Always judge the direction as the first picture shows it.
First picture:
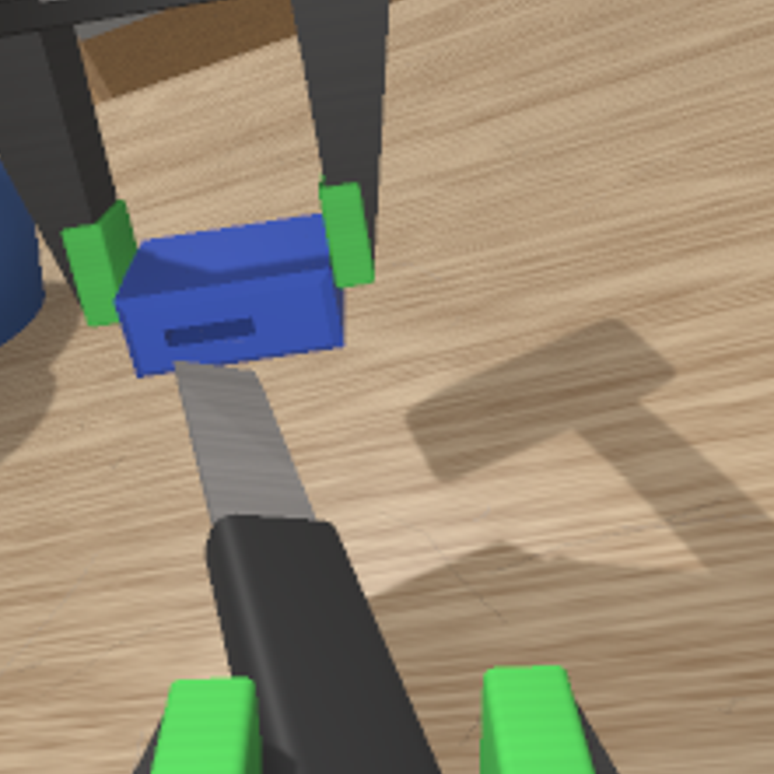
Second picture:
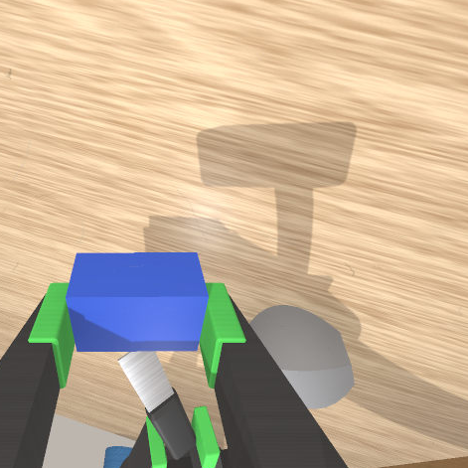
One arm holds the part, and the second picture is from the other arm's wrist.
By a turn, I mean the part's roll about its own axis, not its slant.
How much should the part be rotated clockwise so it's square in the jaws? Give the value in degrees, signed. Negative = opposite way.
-18
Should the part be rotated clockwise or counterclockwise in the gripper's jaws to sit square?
counterclockwise
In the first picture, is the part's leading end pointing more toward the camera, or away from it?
away
